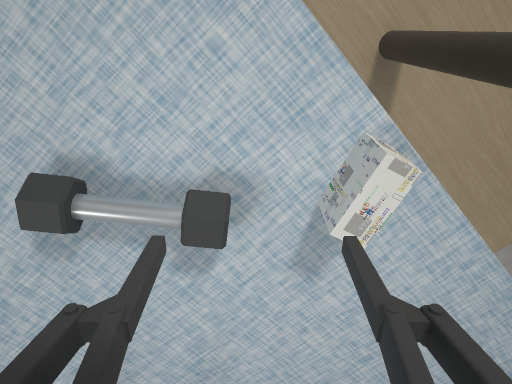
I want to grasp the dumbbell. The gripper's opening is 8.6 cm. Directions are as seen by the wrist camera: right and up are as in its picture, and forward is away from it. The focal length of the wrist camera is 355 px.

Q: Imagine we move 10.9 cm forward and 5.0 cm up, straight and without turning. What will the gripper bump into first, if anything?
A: Nothing

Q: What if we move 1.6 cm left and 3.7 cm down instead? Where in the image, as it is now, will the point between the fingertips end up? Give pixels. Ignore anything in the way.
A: (221, 319)

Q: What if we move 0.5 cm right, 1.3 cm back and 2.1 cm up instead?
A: (264, 202)

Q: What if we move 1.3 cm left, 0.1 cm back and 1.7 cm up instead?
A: (226, 209)

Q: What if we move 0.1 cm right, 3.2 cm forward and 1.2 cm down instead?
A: (256, 257)
